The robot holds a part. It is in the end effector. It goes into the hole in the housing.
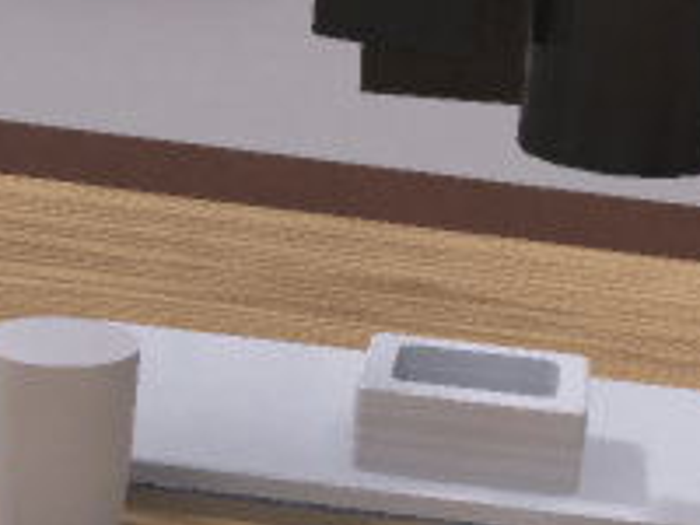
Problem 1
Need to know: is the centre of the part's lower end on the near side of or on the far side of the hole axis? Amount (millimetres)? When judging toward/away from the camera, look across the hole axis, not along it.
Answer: Near side, 12.7 mm
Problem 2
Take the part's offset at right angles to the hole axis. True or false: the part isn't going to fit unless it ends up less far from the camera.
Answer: False
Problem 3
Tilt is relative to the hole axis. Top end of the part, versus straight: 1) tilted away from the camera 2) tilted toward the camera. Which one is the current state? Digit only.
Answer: 2
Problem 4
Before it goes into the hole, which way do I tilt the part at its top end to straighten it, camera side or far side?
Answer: Far side
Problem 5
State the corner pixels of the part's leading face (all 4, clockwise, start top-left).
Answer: (373, 69), (529, 81), (523, 105), (358, 92)
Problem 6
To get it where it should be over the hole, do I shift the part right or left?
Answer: right
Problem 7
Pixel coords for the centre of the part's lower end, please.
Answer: (445, 86)
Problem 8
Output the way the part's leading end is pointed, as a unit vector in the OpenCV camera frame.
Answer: [-0.06, 0.90, 0.43]
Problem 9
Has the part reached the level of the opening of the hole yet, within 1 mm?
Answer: No
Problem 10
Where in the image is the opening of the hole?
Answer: (476, 370)
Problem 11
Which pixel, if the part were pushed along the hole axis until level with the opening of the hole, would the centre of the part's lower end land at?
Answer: (415, 388)
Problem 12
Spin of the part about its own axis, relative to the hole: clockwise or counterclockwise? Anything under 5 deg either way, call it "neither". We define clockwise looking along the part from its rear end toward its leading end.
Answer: neither
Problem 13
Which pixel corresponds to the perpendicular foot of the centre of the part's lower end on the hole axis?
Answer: (509, 79)
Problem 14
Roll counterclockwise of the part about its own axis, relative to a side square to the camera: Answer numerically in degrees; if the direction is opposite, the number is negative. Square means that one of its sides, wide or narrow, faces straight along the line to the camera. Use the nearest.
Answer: -4
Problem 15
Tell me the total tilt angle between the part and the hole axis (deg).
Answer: 3 deg
